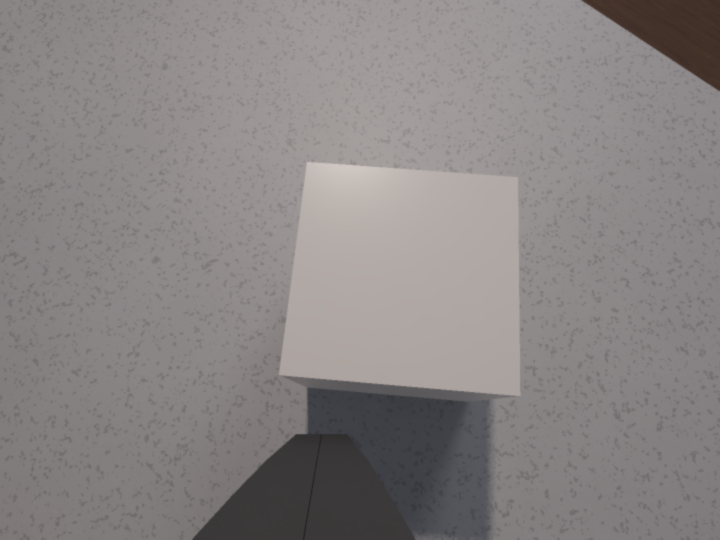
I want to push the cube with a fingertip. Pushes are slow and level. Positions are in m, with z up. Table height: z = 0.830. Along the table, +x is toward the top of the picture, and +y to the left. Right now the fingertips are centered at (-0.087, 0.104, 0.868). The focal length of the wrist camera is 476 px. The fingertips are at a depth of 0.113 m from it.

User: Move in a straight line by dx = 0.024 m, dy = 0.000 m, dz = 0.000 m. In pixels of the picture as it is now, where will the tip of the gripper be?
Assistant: (324, 343)

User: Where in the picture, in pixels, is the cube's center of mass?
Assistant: (398, 296)

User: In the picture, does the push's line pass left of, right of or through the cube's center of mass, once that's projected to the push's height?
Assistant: Left of it

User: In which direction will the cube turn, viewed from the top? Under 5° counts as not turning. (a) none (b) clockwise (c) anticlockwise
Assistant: b

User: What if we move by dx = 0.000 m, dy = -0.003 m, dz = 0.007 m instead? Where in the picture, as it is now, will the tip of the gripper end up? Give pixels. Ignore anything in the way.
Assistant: (334, 446)

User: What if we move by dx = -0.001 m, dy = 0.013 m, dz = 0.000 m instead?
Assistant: (268, 449)

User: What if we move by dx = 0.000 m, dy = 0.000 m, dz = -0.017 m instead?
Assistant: (327, 440)

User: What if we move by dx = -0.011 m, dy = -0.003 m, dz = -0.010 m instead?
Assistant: (336, 489)

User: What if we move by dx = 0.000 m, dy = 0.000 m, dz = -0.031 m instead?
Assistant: (331, 438)

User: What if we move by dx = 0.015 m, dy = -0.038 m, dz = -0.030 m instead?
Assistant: (455, 385)
